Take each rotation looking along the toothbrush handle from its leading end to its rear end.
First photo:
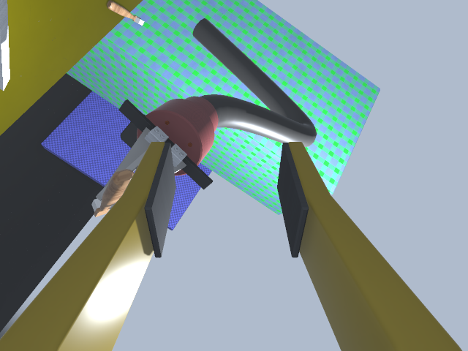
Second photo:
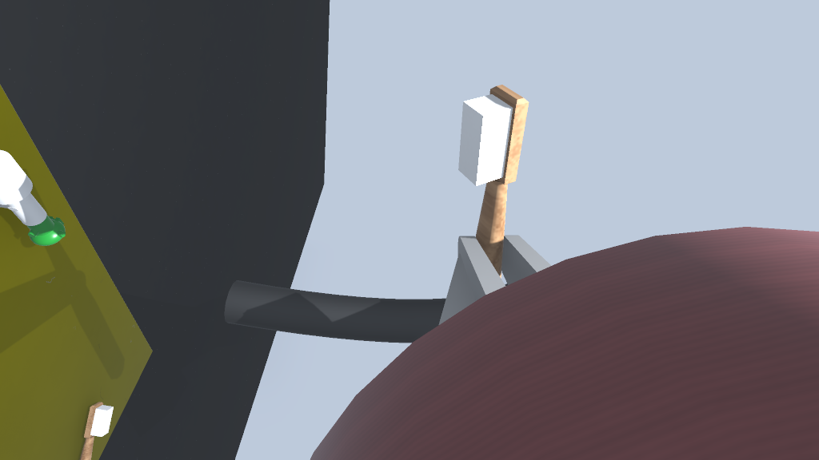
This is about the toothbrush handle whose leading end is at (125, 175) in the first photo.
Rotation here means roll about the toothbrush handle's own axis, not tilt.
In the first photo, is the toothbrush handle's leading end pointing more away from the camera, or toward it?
toward
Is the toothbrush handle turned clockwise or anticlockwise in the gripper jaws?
clockwise
